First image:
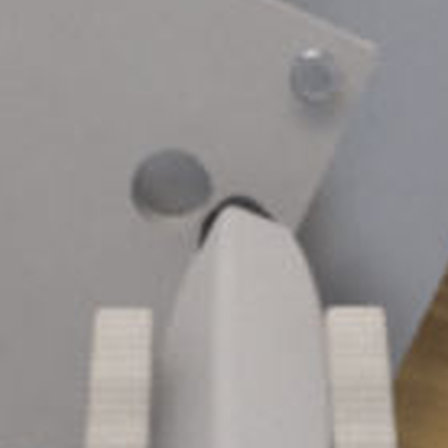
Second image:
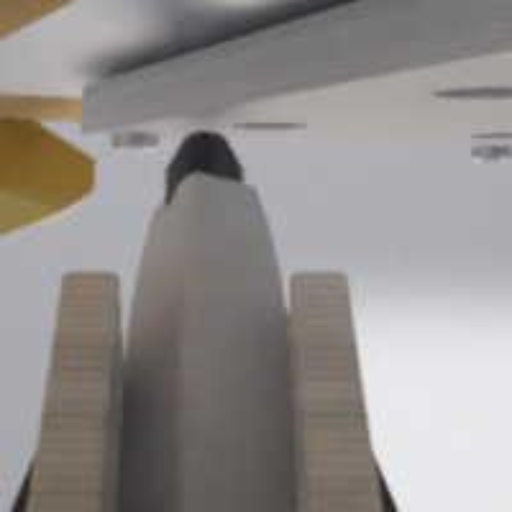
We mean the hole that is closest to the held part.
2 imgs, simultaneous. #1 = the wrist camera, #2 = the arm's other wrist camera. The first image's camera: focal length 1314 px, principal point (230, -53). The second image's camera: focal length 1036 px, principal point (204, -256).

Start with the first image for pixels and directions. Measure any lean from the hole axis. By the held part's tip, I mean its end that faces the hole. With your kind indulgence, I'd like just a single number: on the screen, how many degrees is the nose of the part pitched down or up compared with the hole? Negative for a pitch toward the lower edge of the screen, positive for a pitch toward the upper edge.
+25°
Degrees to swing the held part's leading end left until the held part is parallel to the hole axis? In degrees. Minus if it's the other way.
0
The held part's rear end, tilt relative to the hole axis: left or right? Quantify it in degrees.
0 deg
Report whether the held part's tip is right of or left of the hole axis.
Right
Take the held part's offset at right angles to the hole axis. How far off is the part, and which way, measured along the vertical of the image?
2.2 mm toward the bottom
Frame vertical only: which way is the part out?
Toward the bottom
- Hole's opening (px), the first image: (171, 189)
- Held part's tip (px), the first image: (238, 213)
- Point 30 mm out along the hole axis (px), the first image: (156, 266)
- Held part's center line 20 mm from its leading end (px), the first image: (239, 343)
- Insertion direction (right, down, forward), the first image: [0.00, -0.05, 1.00]
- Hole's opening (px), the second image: (270, 126)
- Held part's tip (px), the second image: (204, 142)
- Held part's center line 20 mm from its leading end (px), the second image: (204, 332)
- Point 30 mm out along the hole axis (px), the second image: (277, 430)
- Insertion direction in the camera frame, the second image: [0.00, -0.91, 0.42]
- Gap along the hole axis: 2.0 mm
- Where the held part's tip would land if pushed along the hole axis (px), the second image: (204, 124)
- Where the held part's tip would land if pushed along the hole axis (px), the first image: (238, 209)
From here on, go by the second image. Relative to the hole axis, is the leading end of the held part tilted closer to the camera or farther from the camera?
Farther
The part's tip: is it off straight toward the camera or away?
Away, by 25°.
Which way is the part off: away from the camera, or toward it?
toward
